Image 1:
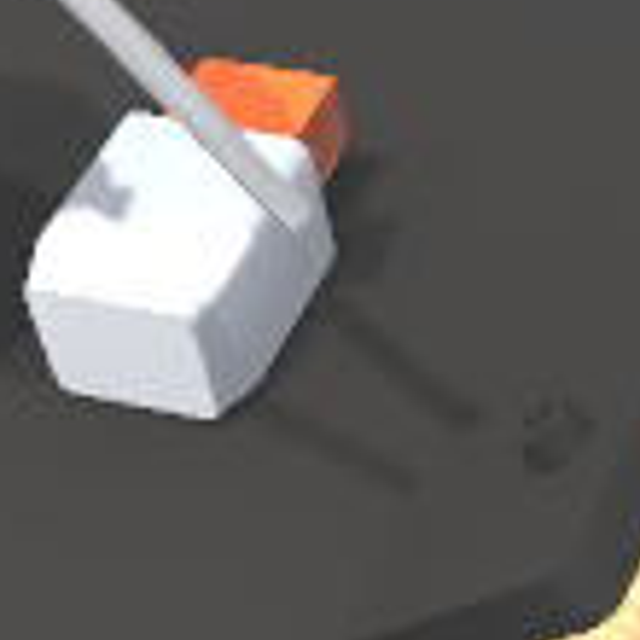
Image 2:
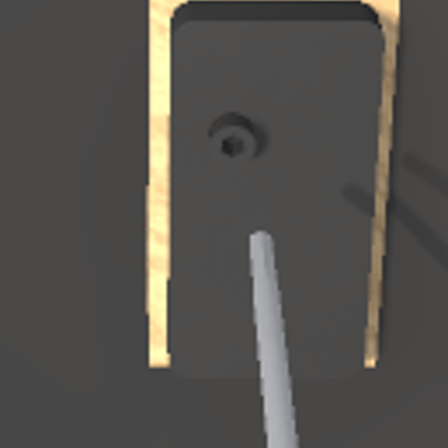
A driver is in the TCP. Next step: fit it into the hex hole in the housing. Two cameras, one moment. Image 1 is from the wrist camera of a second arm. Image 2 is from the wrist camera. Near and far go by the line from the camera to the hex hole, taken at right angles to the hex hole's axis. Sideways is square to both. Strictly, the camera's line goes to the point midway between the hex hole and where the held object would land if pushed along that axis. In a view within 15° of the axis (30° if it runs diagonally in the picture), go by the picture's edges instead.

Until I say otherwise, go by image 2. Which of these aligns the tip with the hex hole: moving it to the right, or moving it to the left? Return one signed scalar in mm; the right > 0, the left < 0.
-2.3
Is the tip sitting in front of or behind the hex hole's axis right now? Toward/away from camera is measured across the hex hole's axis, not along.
in front
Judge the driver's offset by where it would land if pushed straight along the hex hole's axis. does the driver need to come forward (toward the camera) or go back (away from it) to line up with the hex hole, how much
back, 2.0 mm
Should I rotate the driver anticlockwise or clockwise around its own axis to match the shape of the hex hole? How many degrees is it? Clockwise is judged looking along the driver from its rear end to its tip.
Unclear from this view: somewhere between 6 degrees clockwise and 37 degrees anticlockwise. I'd look again from closer, or from another side.
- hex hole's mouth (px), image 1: [538, 416]
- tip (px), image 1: [301, 222]
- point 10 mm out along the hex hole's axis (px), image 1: [463, 338]
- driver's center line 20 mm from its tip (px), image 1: [129, 43]
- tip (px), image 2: [260, 240]
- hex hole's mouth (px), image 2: [233, 146]
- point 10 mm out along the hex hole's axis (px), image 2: [236, 183]
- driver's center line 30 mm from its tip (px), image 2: [277, 394]
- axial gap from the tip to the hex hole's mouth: 27.2 mm
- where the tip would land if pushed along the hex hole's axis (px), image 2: [247, 132]
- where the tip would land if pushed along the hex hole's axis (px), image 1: [513, 441]
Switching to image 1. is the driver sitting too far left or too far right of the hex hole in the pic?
too far left
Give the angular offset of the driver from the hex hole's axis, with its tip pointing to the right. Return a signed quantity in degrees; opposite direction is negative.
0
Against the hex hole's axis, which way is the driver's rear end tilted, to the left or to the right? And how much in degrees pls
0 degrees
